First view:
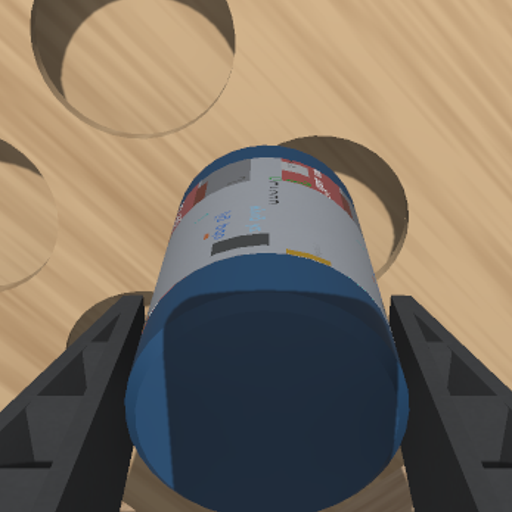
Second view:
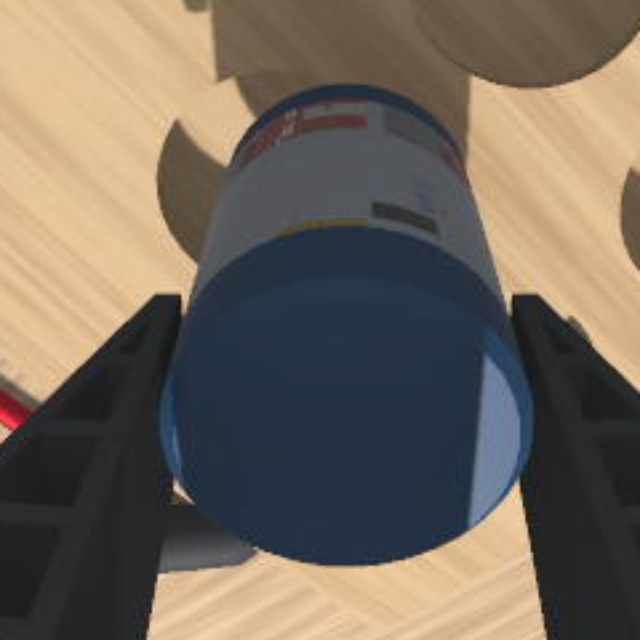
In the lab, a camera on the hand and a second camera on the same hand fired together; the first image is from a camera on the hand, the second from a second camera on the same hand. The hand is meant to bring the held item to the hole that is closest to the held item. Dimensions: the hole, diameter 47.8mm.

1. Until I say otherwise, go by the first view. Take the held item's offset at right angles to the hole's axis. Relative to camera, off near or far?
Near
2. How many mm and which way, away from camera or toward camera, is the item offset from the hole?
1.2 mm toward the camera.
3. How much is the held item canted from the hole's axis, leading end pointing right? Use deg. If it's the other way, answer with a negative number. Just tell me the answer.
0
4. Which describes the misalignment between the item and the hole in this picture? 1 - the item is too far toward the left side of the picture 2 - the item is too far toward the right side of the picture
1
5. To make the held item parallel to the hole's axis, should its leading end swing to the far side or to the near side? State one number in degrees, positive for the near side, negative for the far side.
0
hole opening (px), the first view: [317, 223]
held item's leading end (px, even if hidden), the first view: [267, 227]
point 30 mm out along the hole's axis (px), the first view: [325, 279]
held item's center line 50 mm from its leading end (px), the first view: [266, 337]
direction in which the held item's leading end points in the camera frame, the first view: [0.00, -0.41, 0.91]
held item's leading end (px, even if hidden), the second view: [346, 195]
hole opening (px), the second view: [278, 189]
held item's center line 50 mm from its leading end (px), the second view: [346, 341]
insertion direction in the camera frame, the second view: [0.00, -0.41, 0.91]
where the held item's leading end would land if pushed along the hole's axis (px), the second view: [346, 189]
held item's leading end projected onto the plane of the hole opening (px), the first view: [267, 223]
